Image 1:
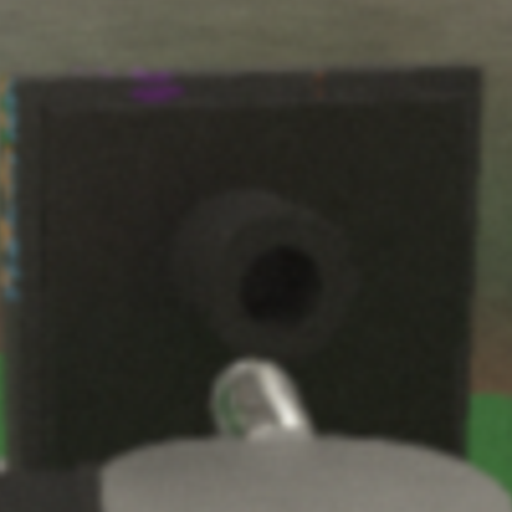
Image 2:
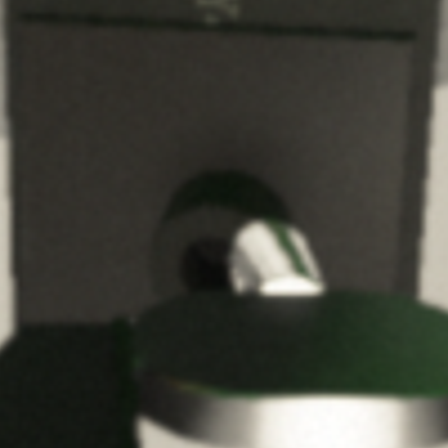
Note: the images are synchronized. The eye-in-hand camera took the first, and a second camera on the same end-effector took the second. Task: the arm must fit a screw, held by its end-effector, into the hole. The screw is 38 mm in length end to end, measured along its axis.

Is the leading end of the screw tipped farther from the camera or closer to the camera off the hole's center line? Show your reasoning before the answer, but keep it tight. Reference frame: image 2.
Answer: Leading end at (267, 254)
30 mm back along its center line: (312, 380)
If it were straight, that would be at (233, 397)
The difference has a component of 34.6 px closer to the camera
At about 10.19 px/mm, that's 34.6 / 10.19 = 3.4 mm
Its rear end leans asin(3.4 / 30) = 7° that way, so its leading end points farther from the camera
Answer: Farther
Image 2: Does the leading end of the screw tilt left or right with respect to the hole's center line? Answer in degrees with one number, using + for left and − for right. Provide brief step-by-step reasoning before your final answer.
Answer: Leading end at (267, 254)
30 mm back along its center line: (312, 380)
If it were straight, that would be at (233, 397)
The difference has a component of 72.1 px right
At about 11.83 px/mm, that's 72.1 / 11.83 = 6.1 mm
Its rear end leans asin(6.1 / 30) = 12° that way, so its leading end points left
Answer: 12
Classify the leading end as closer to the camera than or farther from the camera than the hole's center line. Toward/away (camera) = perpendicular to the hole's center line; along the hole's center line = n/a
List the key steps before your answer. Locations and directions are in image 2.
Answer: Image 2: leading end at (267, 254), hole at (214, 270)
Image 1: leading end at (253, 399), hole at (281, 288)
Let g be the gap along the axis, d the offset away from image 2's camera, and s the offset to the right in image 2
s ≈ 5.1 mm
In image 2 it looks -3.4 mm out along the axis: 0.44 g + 0.9 d - 0.03 s = -3.4
In image 1 it looks 3.2 mm out along the axis: 0.43 g - 0.3 d - 0.85 s = 3.2
Solving: g = 11.2 mm, d = -9.1 mm
Answer: Closer
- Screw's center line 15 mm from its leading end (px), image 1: (276, 464)
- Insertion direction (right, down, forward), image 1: [-0.22, -0.17, 0.96]
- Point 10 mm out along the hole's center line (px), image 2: (202, 308)
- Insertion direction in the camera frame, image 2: [0.22, -0.30, 0.93]
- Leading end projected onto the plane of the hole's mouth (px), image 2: (276, 214)
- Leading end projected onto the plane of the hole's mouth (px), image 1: (215, 367)
